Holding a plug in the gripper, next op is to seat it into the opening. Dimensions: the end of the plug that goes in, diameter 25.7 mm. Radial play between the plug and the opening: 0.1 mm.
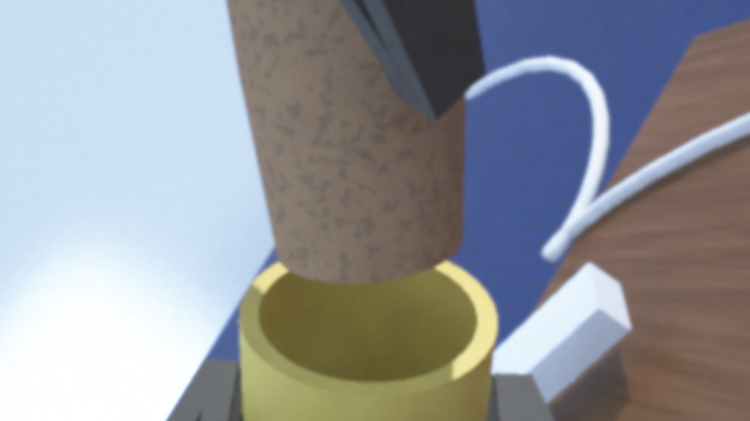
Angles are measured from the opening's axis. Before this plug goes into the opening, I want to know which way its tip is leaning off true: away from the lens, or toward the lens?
Toward the lens
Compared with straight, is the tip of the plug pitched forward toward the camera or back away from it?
The tip is pitched forward toward the camera.
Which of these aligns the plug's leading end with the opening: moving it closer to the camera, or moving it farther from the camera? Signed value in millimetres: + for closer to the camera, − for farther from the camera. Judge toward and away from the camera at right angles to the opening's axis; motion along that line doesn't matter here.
6.1
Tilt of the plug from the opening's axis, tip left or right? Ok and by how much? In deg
right, 7°
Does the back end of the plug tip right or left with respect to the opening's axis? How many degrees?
left, 7°
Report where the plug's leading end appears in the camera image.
(369, 243)
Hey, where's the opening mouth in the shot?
(367, 312)
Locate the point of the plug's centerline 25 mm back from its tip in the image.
(349, 38)
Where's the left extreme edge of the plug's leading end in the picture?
(277, 250)
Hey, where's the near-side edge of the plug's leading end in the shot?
(365, 283)
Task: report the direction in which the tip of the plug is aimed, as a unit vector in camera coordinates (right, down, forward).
[0.12, 0.92, 0.38]
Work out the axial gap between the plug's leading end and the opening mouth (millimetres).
5.7 mm
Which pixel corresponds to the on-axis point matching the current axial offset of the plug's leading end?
(368, 272)
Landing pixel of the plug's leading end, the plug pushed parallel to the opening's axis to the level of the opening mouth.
(367, 283)
